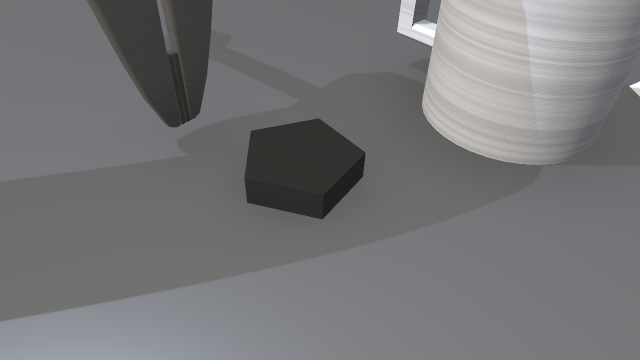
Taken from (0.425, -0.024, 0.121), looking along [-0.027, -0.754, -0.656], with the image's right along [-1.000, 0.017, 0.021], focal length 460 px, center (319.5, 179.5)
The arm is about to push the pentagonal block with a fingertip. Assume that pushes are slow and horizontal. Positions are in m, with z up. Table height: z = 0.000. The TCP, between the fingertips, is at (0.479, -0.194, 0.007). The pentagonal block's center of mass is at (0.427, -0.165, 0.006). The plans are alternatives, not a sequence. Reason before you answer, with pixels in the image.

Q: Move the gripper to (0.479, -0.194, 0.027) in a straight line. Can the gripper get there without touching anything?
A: Path of the gripper's tip: (183, 120) to (175, 80)
Height above the table: 0.007 m to 0.027 m
Nothing is in the way.
Answer: Yes

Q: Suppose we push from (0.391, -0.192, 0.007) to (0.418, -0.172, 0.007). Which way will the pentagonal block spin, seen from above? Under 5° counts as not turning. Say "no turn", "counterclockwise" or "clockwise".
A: Center of mass: (300, 165)
Path: (384, 124) to (324, 151)
The line of the push goes through the center of mass.
That leaves almost no lever to turn it.
Answer: no turn
